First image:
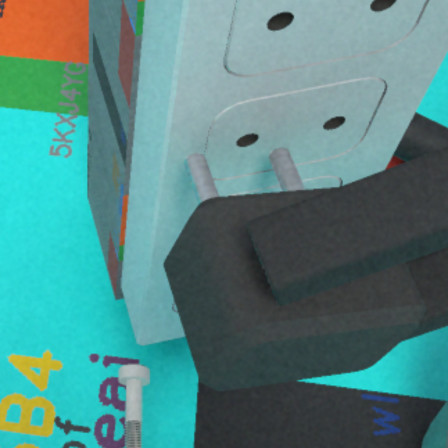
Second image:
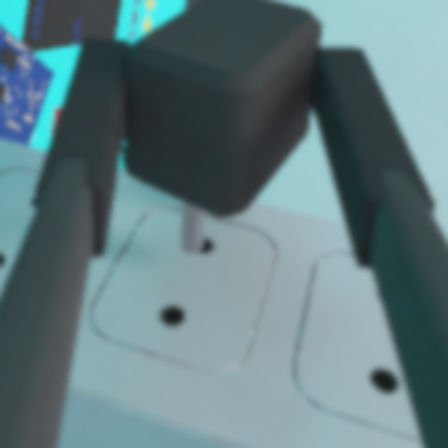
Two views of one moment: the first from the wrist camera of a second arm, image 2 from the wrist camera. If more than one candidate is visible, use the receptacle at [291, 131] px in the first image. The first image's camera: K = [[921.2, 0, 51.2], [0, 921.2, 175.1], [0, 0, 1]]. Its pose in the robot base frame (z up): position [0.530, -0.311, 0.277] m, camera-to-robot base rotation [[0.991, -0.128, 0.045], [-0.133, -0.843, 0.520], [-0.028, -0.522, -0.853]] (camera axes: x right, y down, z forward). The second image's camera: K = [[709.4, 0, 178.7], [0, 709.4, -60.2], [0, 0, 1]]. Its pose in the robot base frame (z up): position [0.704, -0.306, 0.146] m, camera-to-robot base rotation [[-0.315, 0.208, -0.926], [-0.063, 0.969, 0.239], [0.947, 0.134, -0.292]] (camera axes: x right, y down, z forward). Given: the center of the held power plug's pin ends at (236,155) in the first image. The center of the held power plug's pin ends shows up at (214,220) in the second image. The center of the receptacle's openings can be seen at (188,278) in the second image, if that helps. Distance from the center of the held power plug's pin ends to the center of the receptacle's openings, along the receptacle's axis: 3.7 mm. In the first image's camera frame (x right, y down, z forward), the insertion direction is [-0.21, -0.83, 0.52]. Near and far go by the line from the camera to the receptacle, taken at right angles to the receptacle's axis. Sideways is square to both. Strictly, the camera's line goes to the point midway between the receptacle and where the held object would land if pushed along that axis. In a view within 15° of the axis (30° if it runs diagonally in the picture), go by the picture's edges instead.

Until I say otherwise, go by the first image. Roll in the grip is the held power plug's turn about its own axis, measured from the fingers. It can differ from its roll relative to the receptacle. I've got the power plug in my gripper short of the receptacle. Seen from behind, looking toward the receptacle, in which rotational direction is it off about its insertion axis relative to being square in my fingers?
Clockwise
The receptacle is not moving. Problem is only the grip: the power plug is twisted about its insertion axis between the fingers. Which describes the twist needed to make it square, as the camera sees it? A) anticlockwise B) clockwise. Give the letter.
A
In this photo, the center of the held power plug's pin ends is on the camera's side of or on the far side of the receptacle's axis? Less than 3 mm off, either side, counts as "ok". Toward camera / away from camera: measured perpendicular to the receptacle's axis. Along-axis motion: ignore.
camera's side
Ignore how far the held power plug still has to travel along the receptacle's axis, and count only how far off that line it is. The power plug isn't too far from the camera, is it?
No, it isn't.
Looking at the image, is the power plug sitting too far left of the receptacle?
Yes
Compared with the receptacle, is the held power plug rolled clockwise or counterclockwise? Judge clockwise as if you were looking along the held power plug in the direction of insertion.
clockwise
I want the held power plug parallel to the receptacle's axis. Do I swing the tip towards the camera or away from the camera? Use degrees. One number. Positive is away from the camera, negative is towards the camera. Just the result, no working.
-1.0
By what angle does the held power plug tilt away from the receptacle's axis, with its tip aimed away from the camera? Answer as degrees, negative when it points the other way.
1.0
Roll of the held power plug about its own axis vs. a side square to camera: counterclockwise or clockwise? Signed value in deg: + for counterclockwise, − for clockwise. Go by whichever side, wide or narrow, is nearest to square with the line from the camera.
-31.7
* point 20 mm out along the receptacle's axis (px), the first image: (325,213)
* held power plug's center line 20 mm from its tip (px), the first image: (269,239)
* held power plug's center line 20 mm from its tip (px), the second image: (221,137)
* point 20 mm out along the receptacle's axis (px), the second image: (193,191)
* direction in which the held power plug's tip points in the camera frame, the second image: [-0.06, 0.95, 0.32]
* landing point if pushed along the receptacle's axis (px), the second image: (213,234)
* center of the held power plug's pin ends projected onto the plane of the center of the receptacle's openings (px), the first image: (230,140)
